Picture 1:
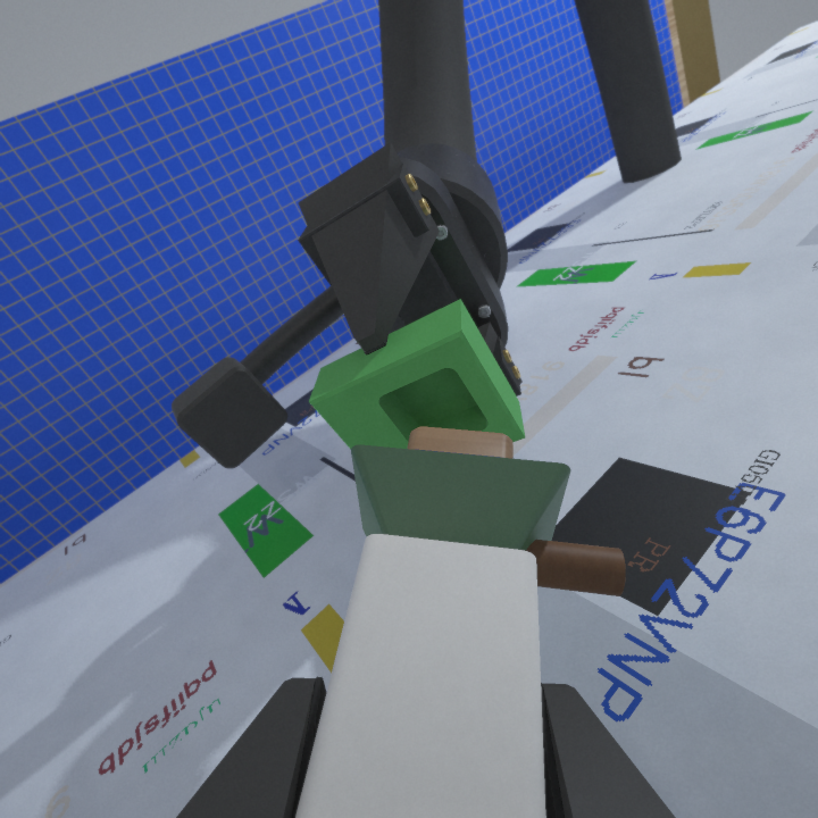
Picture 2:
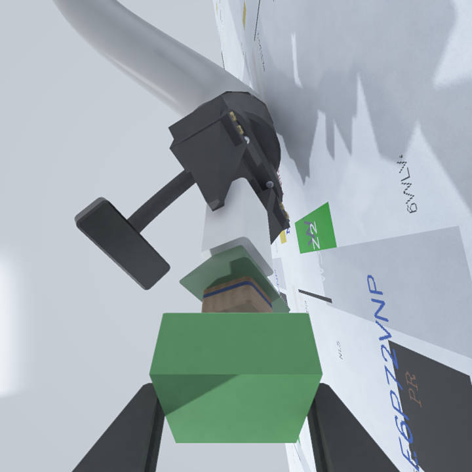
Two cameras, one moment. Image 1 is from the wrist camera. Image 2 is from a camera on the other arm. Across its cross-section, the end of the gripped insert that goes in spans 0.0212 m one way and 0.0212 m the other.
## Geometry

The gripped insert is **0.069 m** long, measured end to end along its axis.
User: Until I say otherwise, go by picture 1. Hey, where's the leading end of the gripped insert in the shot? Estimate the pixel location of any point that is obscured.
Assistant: (459, 462)

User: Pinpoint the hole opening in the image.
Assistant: (433, 413)

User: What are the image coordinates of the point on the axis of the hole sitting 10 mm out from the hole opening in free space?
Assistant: (432, 440)

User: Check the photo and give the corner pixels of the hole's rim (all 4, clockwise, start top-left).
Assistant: (374, 398), (452, 364), (491, 426), (418, 454)

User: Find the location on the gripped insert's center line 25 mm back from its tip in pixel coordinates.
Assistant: (449, 565)

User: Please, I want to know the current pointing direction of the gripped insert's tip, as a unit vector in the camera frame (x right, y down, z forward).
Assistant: [0.15, -0.66, 0.73]

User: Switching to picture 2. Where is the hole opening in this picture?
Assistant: (233, 363)

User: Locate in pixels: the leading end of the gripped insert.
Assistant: (238, 322)

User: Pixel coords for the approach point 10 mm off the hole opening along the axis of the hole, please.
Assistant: (233, 334)

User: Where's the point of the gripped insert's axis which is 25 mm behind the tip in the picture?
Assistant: (238, 269)

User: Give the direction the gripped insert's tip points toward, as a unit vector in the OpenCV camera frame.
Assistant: [-0.01, 0.71, -0.71]

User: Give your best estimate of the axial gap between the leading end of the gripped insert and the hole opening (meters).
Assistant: 0.0190

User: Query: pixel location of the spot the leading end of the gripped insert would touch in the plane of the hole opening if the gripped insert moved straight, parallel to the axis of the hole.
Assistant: (238, 373)

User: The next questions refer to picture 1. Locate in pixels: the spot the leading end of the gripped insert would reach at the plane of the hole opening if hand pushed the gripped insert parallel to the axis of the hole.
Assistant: (458, 408)

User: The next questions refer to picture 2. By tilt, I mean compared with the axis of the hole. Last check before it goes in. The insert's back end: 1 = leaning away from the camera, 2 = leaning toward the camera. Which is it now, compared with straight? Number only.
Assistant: 2

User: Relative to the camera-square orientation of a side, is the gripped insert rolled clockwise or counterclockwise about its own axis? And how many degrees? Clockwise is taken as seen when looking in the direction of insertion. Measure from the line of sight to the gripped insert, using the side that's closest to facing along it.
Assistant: 29.2° clockwise

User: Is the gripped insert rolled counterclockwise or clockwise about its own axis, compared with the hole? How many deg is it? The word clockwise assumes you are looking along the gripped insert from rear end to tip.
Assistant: 29.4° clockwise

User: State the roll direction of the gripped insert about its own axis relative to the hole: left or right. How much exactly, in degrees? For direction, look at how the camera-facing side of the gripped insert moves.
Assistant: 29.4° left

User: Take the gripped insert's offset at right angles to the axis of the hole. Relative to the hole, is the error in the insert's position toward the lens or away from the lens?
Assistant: Away from the lens

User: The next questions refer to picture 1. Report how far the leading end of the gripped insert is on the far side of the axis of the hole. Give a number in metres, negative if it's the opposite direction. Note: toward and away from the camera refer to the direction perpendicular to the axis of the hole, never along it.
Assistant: -0.0016

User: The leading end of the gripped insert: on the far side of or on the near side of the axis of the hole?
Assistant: Near side
